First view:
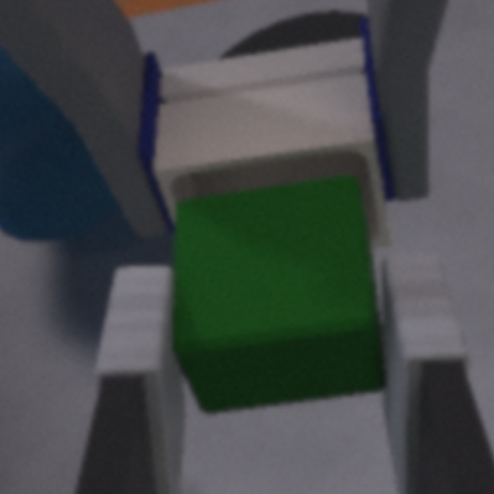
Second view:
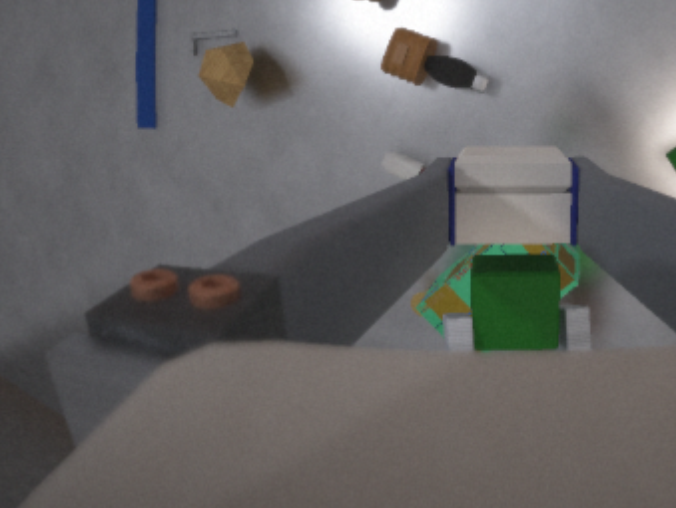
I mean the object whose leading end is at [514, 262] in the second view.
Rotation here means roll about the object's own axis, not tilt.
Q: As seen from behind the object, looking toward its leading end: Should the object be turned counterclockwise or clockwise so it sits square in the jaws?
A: clockwise
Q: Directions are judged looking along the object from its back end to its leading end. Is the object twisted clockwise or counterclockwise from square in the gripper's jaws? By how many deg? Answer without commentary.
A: 9.1° counterclockwise
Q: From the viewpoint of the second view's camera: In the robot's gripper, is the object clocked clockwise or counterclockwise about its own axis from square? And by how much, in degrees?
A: 9.1° clockwise
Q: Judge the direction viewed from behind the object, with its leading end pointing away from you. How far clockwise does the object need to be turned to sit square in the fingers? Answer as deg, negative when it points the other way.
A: 9.1
